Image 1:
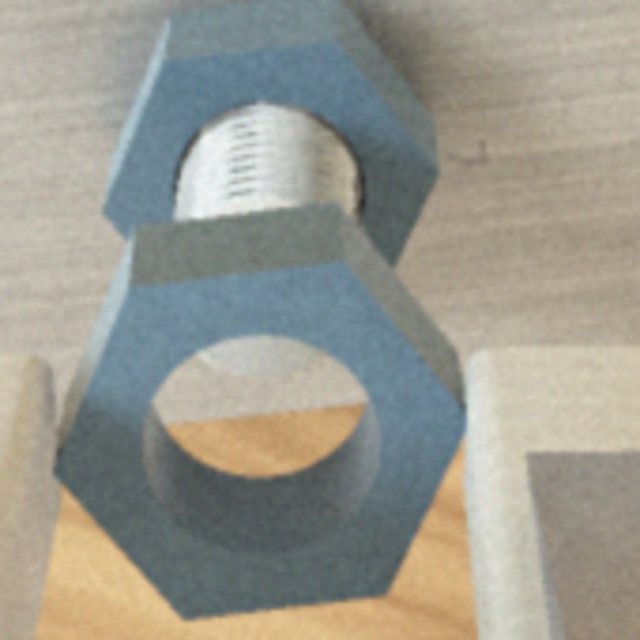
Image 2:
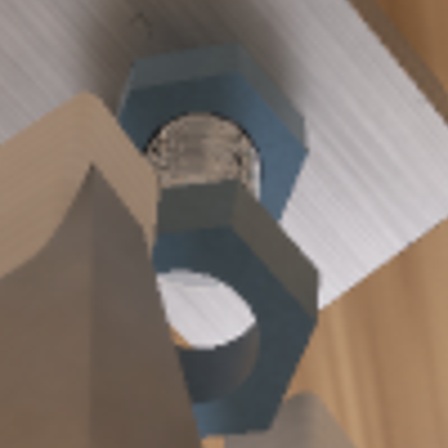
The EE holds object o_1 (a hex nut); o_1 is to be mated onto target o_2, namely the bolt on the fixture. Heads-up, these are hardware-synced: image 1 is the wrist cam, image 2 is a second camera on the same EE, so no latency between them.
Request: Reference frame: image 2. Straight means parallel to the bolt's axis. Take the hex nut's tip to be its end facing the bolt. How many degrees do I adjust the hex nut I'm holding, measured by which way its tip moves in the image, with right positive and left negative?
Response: -4°

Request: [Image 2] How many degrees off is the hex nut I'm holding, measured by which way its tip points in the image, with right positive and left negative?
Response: 4°

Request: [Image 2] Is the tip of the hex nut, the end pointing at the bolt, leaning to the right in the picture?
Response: Yes
